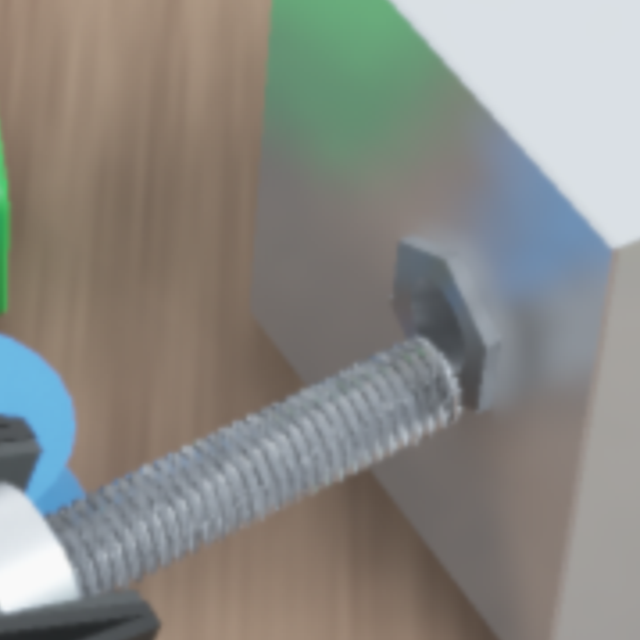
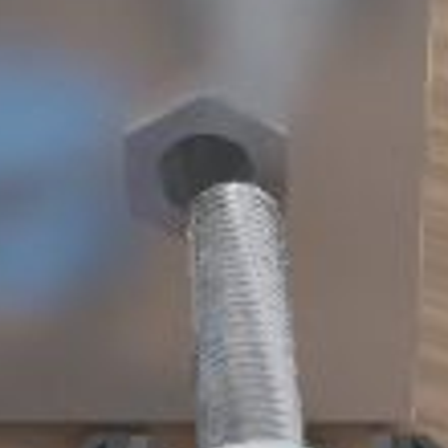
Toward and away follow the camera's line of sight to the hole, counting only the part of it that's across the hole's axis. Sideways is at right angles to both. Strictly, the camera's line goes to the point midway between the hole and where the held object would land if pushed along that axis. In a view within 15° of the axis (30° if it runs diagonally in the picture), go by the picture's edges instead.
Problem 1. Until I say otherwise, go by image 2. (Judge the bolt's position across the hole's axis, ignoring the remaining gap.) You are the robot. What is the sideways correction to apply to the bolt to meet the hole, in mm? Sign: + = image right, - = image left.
-3.1 mm

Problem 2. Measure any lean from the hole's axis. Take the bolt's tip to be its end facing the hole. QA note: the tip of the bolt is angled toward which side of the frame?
Left

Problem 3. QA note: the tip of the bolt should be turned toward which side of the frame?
Right

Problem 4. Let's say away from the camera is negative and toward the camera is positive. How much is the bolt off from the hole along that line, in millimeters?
-4.1 mm

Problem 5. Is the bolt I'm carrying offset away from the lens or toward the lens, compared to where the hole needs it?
It's offset away from the lens.
